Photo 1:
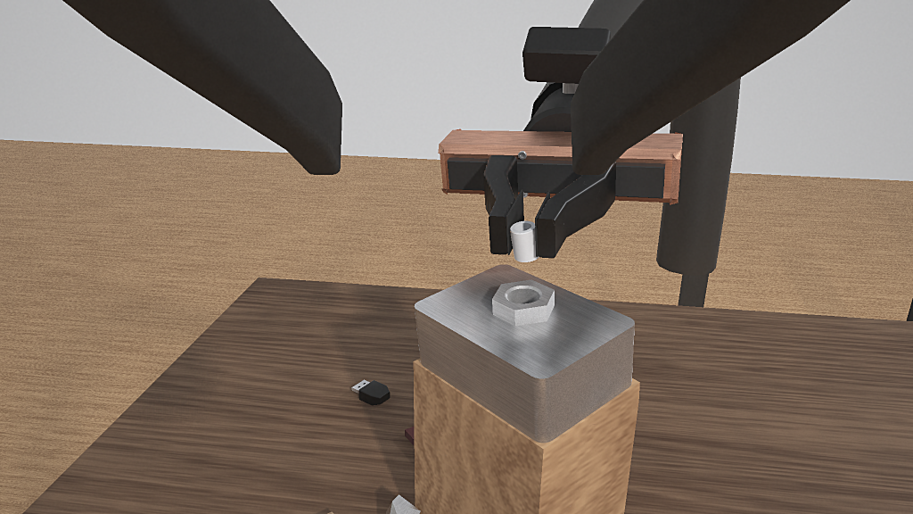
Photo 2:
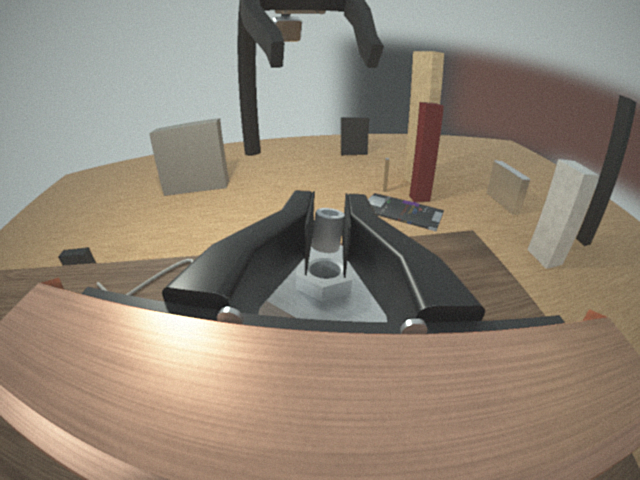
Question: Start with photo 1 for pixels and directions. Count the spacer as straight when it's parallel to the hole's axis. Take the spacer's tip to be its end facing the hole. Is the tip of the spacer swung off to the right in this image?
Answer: Yes.
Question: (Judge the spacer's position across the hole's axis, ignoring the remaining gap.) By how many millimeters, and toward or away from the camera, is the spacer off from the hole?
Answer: 7.9 mm away from the camera.
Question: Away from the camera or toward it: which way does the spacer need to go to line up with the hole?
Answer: toward
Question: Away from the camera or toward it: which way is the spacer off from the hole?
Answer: away
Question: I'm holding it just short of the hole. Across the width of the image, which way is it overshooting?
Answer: To the right.
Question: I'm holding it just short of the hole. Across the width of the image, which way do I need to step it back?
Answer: To the left.
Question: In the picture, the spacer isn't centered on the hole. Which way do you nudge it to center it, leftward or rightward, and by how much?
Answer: Leftward, 2.4 mm
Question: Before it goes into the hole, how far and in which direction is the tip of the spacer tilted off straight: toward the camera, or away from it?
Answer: 4° away from the camera
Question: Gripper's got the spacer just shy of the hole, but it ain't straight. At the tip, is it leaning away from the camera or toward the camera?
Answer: Away
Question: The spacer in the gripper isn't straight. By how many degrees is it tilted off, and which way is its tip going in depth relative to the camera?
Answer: 4°, tip away from the camera
